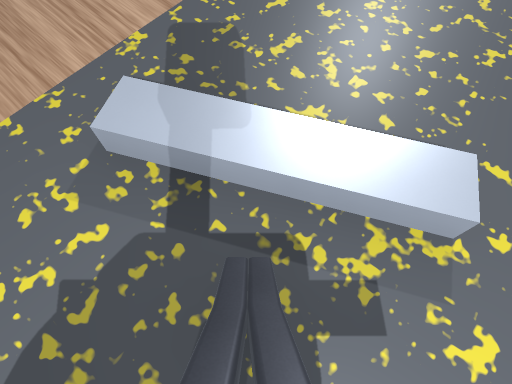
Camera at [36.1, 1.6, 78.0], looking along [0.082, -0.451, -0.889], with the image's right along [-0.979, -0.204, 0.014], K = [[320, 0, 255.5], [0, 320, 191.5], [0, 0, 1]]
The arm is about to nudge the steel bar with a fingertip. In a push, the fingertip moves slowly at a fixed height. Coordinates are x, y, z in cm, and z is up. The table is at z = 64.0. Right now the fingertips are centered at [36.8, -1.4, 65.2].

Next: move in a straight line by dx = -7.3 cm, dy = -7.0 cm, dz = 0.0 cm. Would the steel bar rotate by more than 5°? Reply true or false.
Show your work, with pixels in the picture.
The push goes from [248, 269] to [427, 159].
In the picture, it goes mostly right.
The center of mass is at [278, 152].
The push's line passes below the center of mass.
Pushing right, below the center of mass, turns it counterclockwise.
Answer: true

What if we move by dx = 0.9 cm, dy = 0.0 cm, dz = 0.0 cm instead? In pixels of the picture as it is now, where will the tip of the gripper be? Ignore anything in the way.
[226, 264]

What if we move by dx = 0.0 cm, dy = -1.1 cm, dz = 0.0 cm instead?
[254, 243]
